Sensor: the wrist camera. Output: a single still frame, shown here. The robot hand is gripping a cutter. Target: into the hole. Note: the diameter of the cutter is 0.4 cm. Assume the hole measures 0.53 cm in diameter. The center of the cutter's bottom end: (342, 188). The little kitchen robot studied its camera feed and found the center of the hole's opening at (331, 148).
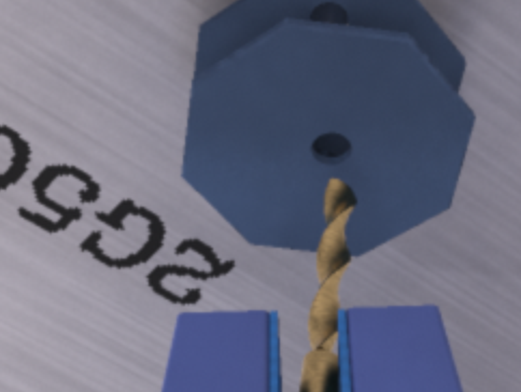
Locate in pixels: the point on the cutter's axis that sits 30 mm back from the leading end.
(321, 372)

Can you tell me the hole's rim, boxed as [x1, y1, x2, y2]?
[311, 132, 351, 164]

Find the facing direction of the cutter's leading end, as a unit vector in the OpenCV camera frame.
[0.13, -0.60, 0.79]

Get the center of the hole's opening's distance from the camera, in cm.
16.3 cm

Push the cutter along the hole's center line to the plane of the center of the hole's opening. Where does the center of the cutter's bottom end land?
(340, 135)

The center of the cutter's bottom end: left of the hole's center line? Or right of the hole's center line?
Right

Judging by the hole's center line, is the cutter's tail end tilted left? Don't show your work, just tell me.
Yes

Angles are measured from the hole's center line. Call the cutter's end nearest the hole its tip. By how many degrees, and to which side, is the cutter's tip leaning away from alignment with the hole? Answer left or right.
5 degrees, right

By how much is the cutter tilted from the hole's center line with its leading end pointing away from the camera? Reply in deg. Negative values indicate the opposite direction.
0

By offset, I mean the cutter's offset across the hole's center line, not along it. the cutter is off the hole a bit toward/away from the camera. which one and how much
toward, 2.1 mm

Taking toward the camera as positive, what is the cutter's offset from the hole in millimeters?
2.1 mm
